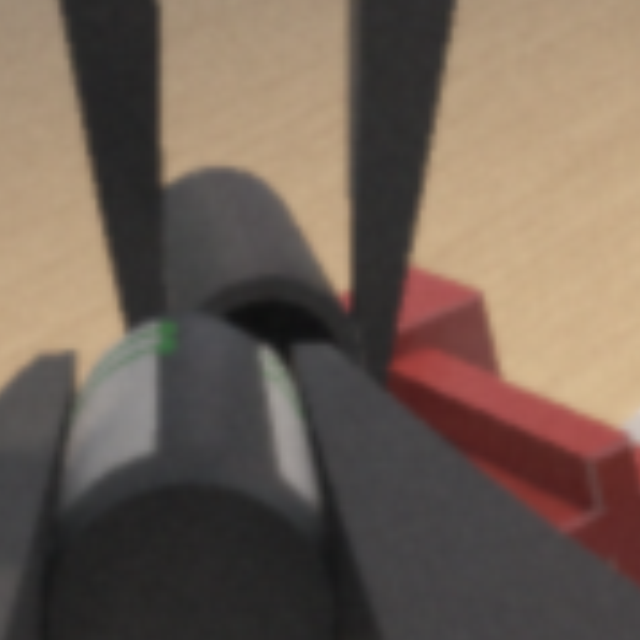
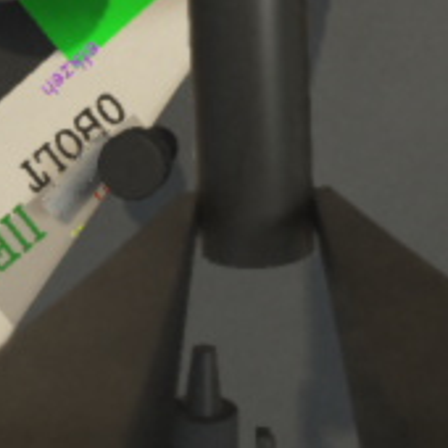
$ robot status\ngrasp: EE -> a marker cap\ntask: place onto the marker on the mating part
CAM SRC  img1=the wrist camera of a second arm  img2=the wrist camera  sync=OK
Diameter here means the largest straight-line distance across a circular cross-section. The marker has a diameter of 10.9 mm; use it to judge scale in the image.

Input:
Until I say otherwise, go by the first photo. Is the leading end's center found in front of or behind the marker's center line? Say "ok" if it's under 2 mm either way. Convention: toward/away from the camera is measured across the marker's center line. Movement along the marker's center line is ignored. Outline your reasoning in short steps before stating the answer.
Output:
The first photo: leading end at (268, 372), marker at (184, 349)
The second photo: leading end at (256, 250), marker at (204, 348)
Let g be the gap along the axis, d the offset away from the first photo's camera, and s the offset to the right in the first photo
s ≈ 6.3 mm
In the first photo it looks -2.0 mm out along the axis: 0.24 g - 0.97 d + 0.08 s = -2.0
In the second photo it looks 13.3 mm out along the axis: 0.94 g + 0.33 d - 0.04 s = 13.3
Solving: g = 12.4 mm, d = 5.7 mm
Final answer: Behind

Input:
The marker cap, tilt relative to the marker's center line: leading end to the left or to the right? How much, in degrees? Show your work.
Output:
Leading end at (268, 372)
30 mm back along its center line: (229, 275)
If it were straight, that would be at (254, 291)
The difference has a component of 22.4 px to the left
At about 10.47 px/mm, that's 22.4 / 10.47 = 2.1 mm
Its tail end leans asin(2.1 / 30) = 4° that way, so its leading end points to the right
Final answer: 4 degrees right

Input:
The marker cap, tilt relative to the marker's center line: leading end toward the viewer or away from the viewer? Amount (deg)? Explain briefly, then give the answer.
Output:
Leading end at (268, 372)
30 mm back along its center line: (229, 275)
If it were straight, that would be at (254, 291)
The difference has a component of 18.9 px toward the viewer
At about 10.25 px/mm, that's 18.9 / 10.25 = 1.8 mm
Its tail end leans asin(1.8 / 30) = 3° that way, so its leading end points away from the viewer
Final answer: 3 degrees away
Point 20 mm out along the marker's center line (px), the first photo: (183, 290)
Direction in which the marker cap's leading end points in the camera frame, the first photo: [0.09, 0.20, -0.98]
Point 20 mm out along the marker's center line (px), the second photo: (209, 202)
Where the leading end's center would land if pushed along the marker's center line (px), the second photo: (253, 337)
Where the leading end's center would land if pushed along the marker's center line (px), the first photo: (275, 414)

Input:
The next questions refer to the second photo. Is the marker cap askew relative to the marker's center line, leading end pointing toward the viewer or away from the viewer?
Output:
Away

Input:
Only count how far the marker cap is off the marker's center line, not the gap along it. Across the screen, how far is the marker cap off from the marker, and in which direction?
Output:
6.7 mm to the right

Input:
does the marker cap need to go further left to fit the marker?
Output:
yes
